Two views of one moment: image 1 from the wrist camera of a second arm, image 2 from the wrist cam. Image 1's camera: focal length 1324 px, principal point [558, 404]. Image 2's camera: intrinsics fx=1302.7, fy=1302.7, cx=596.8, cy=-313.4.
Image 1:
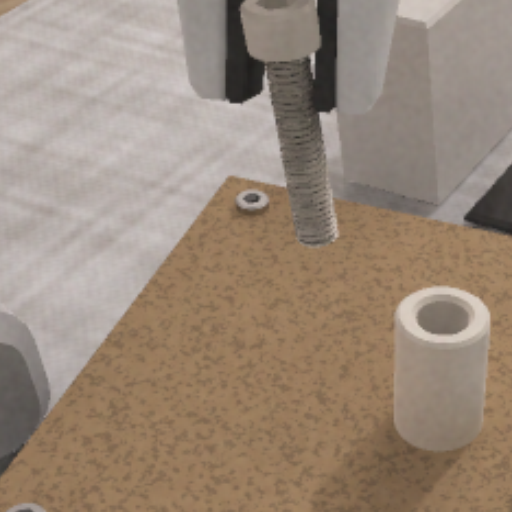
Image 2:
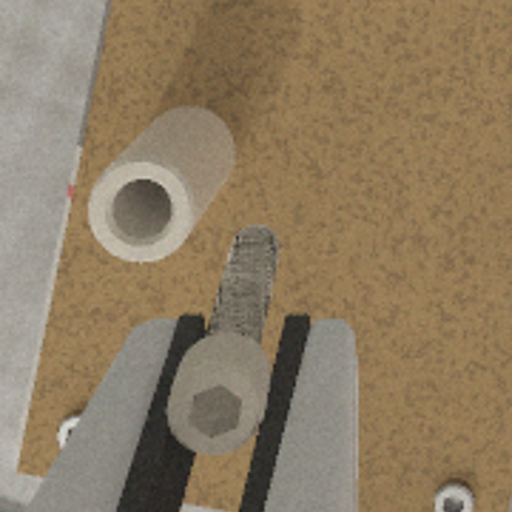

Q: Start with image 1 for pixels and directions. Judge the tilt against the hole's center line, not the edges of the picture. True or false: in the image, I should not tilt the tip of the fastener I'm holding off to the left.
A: False
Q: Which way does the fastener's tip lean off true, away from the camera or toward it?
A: Toward
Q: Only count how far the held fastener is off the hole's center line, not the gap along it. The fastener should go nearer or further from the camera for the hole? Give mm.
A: Nearer, 1 mm.
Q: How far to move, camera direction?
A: 1 mm toward the camera.
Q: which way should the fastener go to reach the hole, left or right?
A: right
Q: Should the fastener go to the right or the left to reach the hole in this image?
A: The right
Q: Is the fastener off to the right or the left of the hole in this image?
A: The left
